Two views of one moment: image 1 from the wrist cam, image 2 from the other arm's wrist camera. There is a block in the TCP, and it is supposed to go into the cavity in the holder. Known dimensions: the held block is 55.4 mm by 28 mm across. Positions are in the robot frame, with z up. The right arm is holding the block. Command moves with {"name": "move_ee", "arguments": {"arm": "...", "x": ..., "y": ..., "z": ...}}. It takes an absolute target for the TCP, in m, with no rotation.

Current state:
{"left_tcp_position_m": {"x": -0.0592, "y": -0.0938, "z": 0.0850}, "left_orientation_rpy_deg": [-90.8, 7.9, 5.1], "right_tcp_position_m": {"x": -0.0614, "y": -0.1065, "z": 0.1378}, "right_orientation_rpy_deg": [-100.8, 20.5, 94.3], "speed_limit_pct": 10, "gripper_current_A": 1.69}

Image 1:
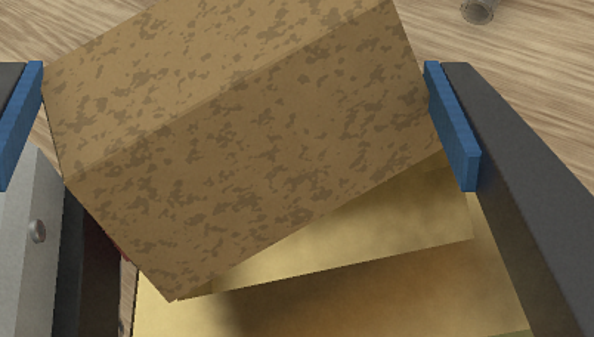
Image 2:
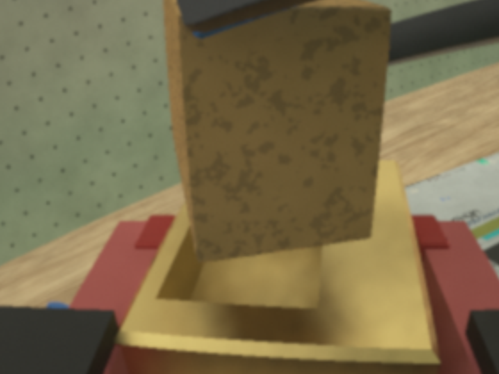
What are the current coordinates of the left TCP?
{"x": -0.0592, "y": -0.0938, "z": 0.0850}
